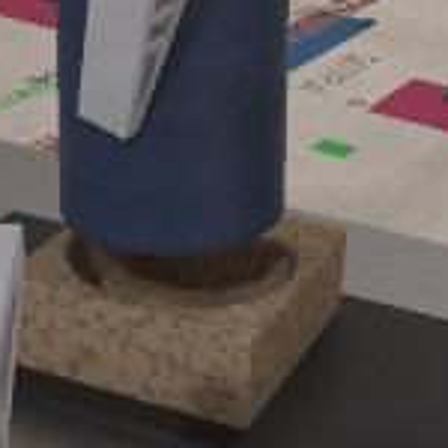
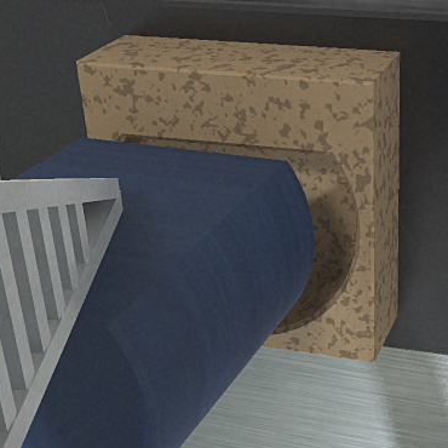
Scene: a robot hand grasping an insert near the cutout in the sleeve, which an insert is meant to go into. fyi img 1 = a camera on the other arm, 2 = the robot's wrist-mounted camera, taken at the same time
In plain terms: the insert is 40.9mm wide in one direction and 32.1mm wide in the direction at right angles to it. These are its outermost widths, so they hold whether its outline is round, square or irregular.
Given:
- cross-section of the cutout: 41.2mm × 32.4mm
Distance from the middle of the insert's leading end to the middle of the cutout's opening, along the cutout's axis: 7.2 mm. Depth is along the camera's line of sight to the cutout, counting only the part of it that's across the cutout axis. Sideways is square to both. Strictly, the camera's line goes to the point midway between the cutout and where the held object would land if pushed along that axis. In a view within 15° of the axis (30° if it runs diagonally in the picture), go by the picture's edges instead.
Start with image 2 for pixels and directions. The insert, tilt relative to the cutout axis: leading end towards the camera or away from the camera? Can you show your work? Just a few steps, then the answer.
Leading end at (188, 221)
30 mm back along its center line: (80, 315)
If it were straight, that would be at (92, 317)
The difference has a component of 6.6 px away from the camera
At about 5.85 px/mm, that's 6.6 / 5.85 = 1.1 mm
Its back end leans asin(1.1 / 30) = 2° that way, so its leading end points towards the camera
Answer: towards
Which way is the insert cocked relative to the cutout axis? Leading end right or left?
right
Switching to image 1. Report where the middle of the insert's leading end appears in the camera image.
(173, 205)
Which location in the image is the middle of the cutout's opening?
(183, 250)
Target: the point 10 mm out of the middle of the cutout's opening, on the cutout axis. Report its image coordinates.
(186, 200)
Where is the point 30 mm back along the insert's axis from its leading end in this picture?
(173, 49)
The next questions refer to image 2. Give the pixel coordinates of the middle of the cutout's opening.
(230, 218)
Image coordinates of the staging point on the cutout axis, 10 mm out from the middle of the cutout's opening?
(204, 245)
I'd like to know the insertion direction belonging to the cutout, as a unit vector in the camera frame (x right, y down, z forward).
[0.27, -0.49, 0.83]
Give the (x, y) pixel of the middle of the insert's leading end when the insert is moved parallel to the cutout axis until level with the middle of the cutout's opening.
(207, 203)
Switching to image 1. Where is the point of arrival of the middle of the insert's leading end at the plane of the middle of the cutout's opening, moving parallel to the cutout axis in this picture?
(171, 241)
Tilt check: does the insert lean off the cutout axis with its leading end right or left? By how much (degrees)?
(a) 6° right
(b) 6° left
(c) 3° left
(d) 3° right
d
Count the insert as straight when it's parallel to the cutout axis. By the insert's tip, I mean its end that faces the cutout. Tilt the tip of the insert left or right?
Left
